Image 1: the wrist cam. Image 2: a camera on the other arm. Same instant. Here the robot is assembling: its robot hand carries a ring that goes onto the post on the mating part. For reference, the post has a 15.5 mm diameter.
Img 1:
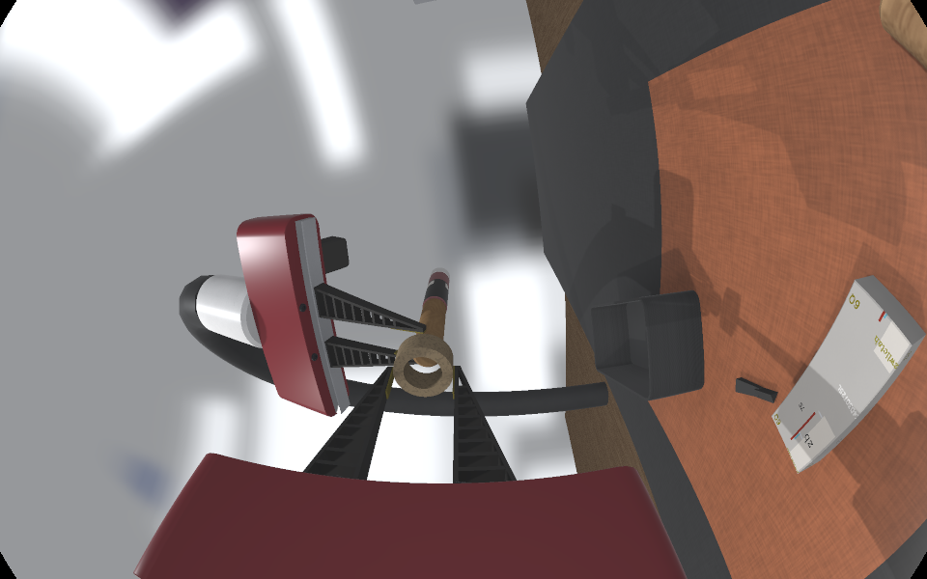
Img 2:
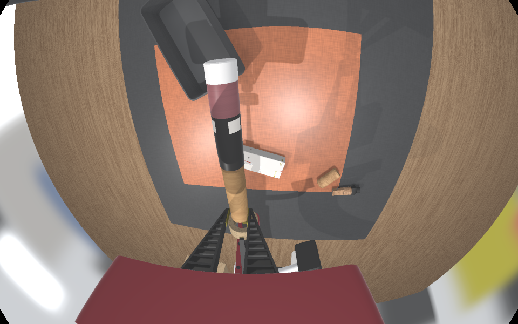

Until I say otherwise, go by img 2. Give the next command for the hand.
Move the ring 1.6 mm left. Then push it straight on.
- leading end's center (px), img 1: [425, 358]
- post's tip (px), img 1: [426, 356]
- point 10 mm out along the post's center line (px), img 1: [424, 367]
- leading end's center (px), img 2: [242, 219]
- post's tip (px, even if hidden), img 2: [240, 216]
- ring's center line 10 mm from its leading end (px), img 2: [243, 225]
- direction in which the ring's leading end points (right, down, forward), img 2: [-0.02, -0.79, -0.62]
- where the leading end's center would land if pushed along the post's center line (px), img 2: [242, 217]
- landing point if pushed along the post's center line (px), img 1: [426, 353]
